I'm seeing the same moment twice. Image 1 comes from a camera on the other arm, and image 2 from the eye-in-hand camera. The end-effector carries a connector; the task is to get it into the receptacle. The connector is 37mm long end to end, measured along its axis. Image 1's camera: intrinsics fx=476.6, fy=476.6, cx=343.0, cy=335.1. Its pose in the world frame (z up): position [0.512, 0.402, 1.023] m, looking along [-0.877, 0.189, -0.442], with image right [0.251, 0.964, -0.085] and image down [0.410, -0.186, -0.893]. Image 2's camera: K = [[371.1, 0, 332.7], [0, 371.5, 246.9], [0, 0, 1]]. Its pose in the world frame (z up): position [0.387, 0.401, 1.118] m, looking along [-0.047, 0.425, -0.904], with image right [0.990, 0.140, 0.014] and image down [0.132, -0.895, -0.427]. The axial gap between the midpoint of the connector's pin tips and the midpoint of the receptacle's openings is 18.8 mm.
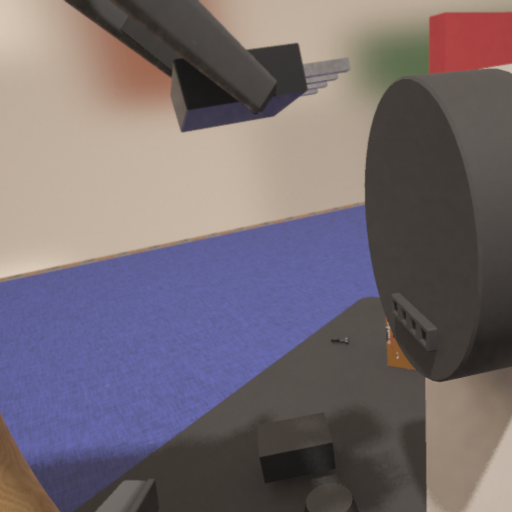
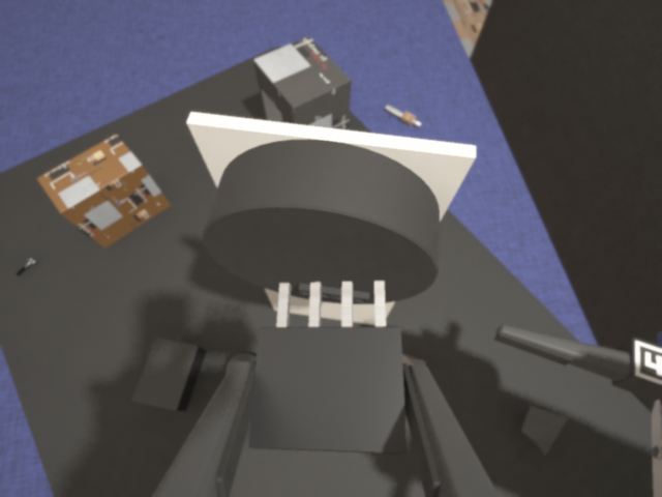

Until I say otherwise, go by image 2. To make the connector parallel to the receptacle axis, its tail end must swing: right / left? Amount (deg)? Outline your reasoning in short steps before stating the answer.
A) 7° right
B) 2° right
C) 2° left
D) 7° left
Leading end at (331,283)
30 mm back along its center line: (329,412)
If it were straight, that would be at (312,411)
The difference has a component of 17.1 px right
At about 4.52 px/mm, that's 17.1 / 4.52 = 3.8 mm
Its tail end leans asin(3.8 / 30) = 7° that way, so its leading end points left
Answer: D
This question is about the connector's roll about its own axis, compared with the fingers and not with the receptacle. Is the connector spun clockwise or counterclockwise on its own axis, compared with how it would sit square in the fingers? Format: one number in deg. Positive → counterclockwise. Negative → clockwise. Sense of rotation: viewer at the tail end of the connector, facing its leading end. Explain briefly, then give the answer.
Across its leading end, its midline runs from (281,284) to (384,282)
Square in the fingers, that would run from (279,282) to (383,284)
So it's rolled about 8° counterclockwise
Answer: 8
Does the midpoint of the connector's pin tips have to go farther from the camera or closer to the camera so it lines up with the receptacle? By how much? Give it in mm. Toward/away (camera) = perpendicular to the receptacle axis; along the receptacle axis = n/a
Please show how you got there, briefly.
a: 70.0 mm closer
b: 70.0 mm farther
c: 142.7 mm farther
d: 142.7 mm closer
Image 2: leading end at (331,283), receptacle at (333,296)
Image 1: leading end at (330,77), receptacle at (407,320)
Let g be the gap along the axis, d the offset away from image 2's camera, and s the offset to the right in image 2
s ≈ -1.2 mm
In image 2 it looks -3.3 mm out along the axis: 0.95 g + 0.3 d = -3.3
In image 1 it looks -62.2 mm across the axis (down is positive): 0.88 d + 0.48 s = -62.2
Solving: g = 18.6 mm, d = -70.0 mm
Answer: b
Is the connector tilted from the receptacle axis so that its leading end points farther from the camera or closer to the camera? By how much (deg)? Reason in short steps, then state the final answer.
If it were straight, the connector would be seen about 70° from end-on
It's seen about 74° from end-on
Its tail end leans 74 - 70 = 4° farther from the camera, so its leading end points closer to the camera
Answer: 4° closer
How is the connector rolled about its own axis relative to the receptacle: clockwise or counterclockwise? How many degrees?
8° counterclockwise
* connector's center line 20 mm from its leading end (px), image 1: (251,90)
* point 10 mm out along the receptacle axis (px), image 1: (378,326)
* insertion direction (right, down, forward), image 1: [0.96, -0.19, 0.19]
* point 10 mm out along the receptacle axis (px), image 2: (330,318)
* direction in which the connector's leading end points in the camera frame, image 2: [0.02, -0.93, 0.37]
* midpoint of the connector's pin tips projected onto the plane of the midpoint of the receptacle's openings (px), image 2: (341,219)
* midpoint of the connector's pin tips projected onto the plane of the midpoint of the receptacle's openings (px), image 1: (402,71)
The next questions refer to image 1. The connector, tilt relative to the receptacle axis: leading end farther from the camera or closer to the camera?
farther
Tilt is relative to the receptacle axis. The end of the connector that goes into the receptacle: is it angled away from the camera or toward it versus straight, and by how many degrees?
Away from the camera, 6°
